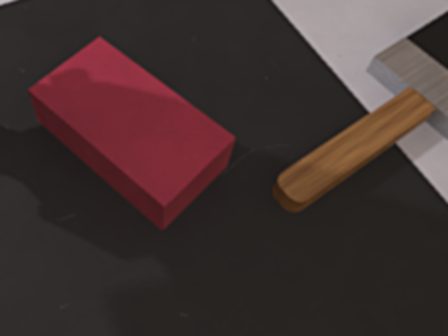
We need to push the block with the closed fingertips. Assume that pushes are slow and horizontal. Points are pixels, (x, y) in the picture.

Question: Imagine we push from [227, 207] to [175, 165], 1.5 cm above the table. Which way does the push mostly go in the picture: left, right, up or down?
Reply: left

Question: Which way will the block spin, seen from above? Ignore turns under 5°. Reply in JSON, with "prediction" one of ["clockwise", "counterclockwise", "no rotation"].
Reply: {"prediction": "no rotation"}
